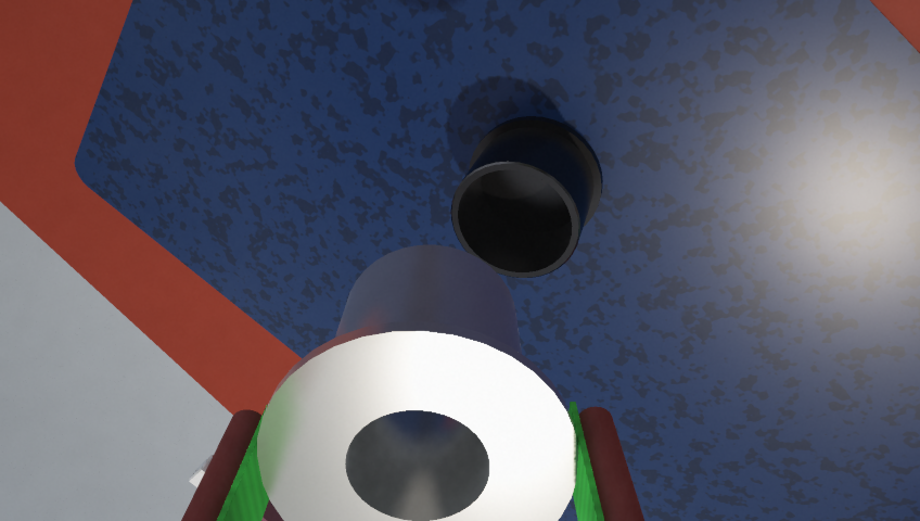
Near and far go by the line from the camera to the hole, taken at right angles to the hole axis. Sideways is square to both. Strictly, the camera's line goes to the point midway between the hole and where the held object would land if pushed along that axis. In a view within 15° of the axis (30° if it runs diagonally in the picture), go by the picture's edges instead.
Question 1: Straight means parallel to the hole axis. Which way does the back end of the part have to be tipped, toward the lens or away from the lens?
Away from the lens
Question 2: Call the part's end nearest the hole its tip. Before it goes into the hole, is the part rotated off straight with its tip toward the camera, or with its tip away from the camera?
It's rotated with its tip away from the camera.
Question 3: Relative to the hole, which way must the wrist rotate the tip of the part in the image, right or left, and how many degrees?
Right, 12.9 degrees
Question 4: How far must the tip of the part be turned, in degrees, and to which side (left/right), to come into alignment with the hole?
12.9 degrees, right
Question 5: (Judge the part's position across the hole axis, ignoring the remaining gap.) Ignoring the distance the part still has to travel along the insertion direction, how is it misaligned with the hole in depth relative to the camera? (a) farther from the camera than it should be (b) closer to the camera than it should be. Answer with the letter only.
b
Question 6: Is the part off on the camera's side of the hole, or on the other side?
the camera's side
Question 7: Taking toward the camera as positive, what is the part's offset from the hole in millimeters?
13.8 mm
